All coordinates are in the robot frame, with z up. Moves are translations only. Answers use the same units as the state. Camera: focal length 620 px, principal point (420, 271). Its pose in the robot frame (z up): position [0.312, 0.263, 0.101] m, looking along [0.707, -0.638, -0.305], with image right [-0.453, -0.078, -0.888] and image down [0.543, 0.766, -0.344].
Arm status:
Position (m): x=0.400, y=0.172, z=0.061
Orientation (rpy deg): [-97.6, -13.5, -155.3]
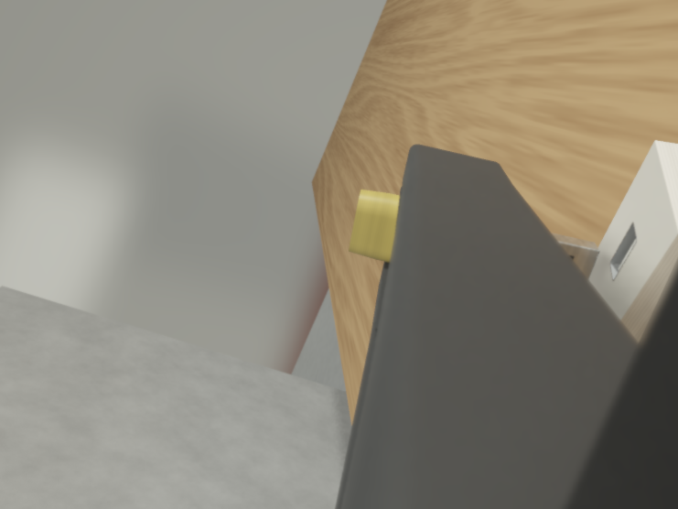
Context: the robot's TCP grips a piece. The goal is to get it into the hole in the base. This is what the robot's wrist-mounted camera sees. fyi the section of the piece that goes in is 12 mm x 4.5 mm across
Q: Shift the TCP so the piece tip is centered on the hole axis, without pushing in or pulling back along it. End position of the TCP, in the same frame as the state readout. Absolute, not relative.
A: x=0.393, y=0.172, z=0.064
